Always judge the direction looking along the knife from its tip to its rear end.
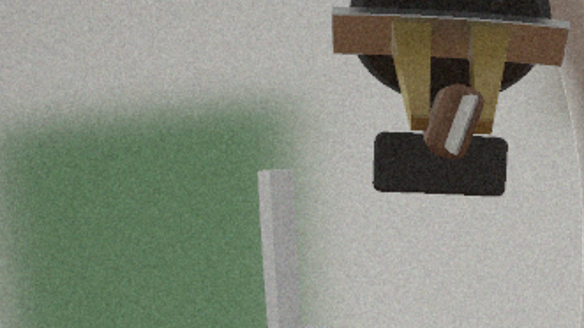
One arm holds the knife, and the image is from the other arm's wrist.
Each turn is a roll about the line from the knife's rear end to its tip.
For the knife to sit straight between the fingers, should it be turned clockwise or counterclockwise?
Counterclockwise
